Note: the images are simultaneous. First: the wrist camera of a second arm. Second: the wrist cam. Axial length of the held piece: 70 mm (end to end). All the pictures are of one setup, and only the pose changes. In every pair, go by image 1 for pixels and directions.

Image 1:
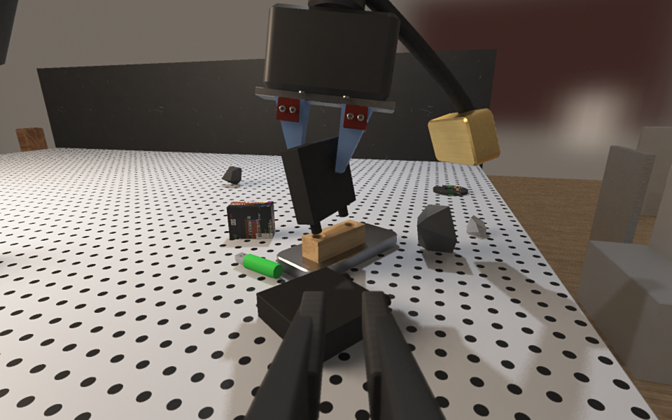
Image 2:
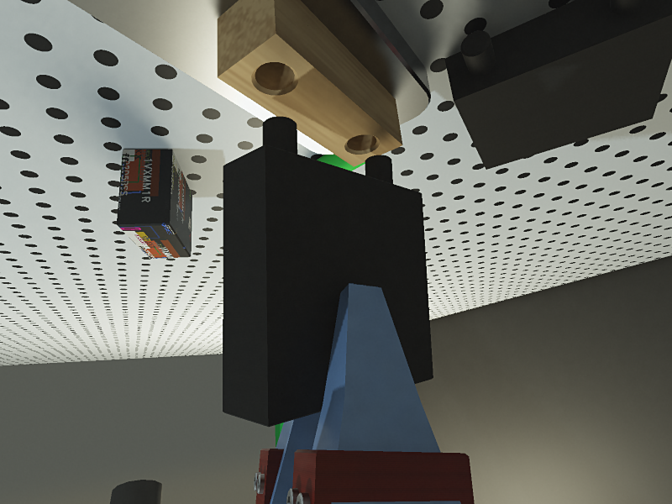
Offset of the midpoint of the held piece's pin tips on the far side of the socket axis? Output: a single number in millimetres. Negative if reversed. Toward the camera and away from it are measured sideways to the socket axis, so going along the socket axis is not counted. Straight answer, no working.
-3.0
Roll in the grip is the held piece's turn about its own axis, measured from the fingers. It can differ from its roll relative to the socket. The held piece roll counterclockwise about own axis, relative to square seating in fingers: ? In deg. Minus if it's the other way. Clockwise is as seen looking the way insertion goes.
-27
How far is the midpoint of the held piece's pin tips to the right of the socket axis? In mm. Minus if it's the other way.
-3.3
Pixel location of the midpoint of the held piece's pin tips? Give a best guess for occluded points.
[331, 223]
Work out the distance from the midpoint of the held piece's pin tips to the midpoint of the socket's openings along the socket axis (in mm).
6.5

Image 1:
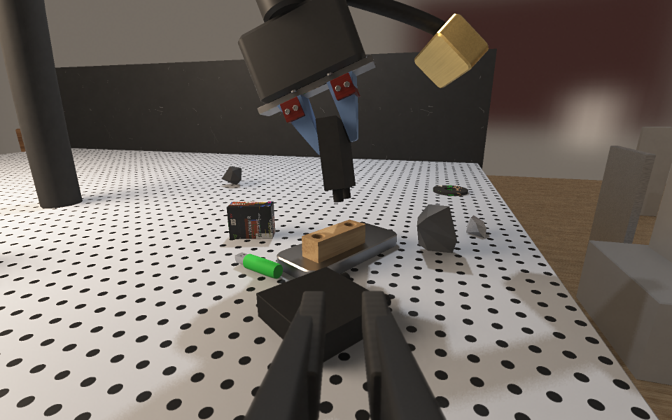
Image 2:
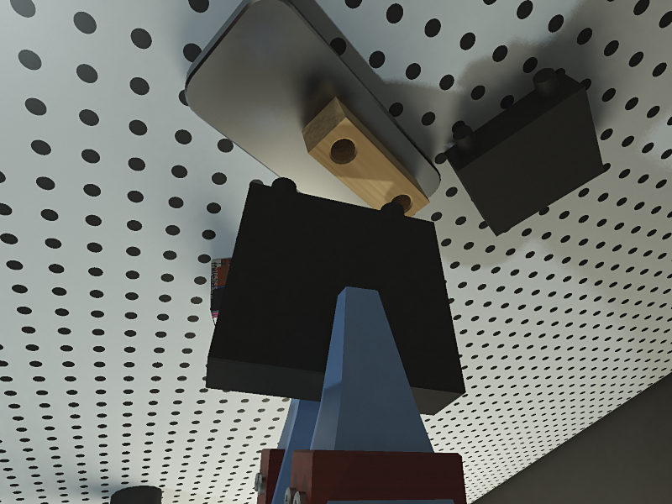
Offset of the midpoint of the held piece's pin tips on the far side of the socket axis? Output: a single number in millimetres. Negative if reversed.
19.9
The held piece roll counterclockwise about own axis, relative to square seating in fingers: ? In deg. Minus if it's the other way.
2
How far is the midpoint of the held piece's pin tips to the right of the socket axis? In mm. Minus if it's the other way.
7.1
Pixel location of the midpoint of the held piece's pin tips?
[343, 200]
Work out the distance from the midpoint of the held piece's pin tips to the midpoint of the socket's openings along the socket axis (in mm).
21.0

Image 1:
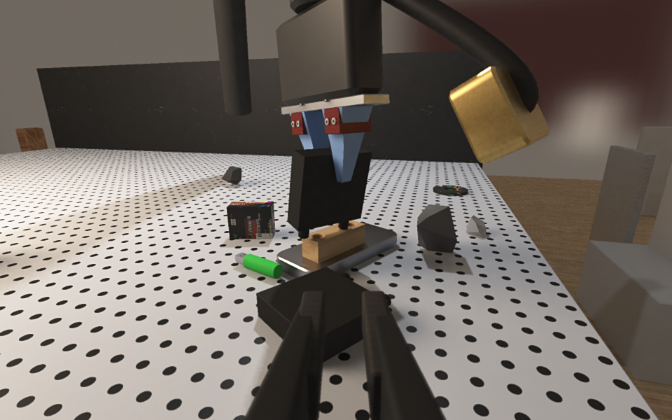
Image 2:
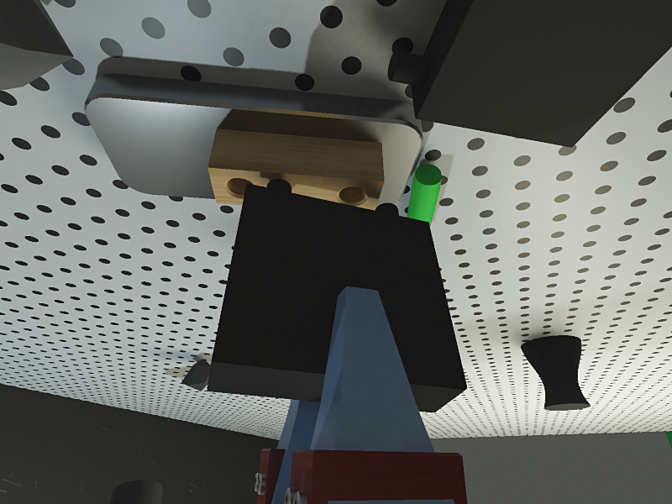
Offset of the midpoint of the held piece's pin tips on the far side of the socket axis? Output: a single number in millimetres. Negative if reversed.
-9.5
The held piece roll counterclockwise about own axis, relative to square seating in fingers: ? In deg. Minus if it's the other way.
0
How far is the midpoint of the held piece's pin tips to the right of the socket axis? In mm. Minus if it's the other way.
-9.5
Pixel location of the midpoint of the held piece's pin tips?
[324, 232]
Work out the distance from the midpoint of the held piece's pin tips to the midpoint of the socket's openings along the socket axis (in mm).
1.7
